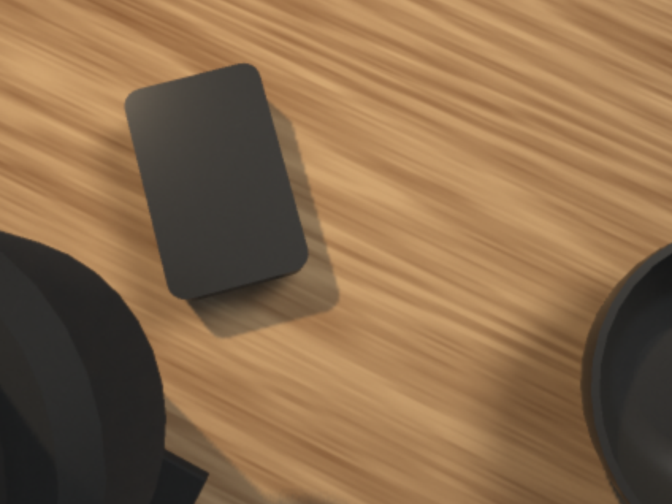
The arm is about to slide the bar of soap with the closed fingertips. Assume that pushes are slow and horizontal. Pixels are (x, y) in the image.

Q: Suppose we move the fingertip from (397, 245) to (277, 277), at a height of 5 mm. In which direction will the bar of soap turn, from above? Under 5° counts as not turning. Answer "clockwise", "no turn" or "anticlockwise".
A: clockwise
